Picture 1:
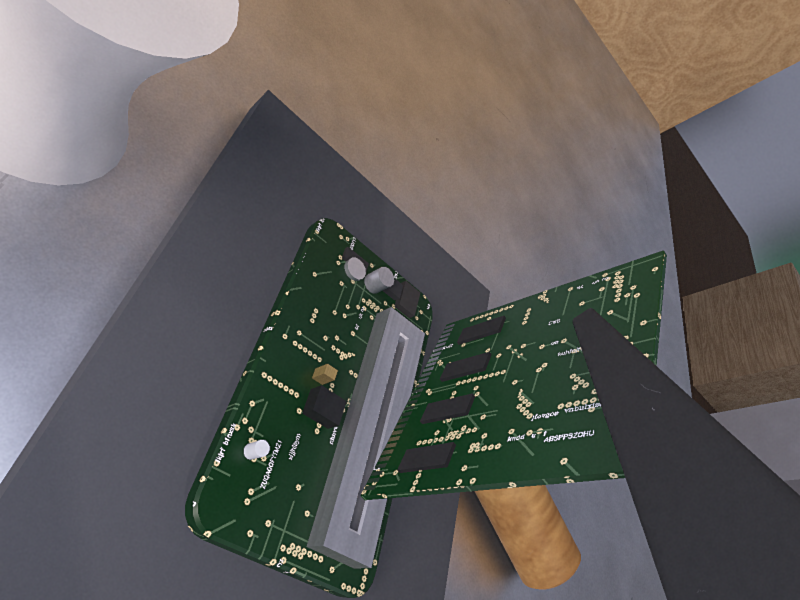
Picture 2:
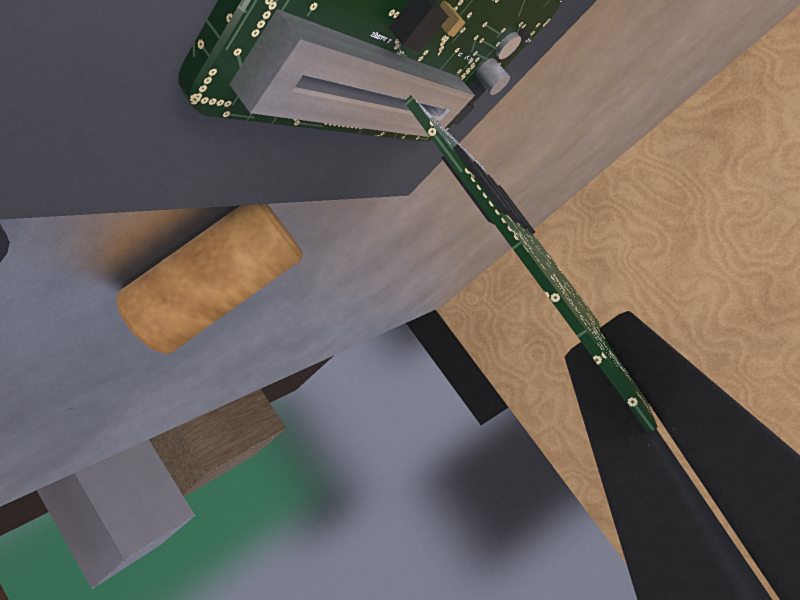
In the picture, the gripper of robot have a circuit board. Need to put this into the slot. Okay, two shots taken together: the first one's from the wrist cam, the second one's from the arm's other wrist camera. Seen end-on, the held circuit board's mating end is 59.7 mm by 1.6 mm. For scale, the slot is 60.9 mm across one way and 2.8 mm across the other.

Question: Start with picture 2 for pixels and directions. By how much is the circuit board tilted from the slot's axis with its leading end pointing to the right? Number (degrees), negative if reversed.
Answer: 2.0

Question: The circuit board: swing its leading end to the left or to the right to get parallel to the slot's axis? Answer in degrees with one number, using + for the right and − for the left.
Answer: -2.0

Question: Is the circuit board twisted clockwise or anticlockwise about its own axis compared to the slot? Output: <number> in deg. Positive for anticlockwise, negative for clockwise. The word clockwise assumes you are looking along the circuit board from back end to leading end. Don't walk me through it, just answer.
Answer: -14.0

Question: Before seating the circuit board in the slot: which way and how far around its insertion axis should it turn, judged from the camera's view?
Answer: counterclockwise 14.0°

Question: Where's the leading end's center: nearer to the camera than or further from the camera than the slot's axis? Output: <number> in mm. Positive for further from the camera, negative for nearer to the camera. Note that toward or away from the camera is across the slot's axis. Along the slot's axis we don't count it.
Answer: -2.1

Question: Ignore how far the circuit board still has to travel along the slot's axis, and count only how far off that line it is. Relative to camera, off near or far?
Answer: Near

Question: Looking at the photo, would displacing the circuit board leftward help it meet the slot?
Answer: Yes
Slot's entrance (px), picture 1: (382, 422)
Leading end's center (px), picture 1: (410, 400)
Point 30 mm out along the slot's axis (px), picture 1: (461, 400)
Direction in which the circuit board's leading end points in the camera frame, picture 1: [-0.71, 0.29, 0.65]
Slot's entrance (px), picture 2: (386, 102)
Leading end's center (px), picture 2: (451, 140)
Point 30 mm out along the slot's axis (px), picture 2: (466, 203)
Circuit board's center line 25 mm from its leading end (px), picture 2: (520, 232)
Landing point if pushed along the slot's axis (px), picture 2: (403, 81)
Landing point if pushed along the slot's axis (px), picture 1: (366, 413)

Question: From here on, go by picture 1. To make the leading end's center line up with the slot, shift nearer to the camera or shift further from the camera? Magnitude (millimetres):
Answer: 5.0 mm further

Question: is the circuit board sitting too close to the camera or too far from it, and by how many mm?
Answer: too close to the camera, 5.0 mm
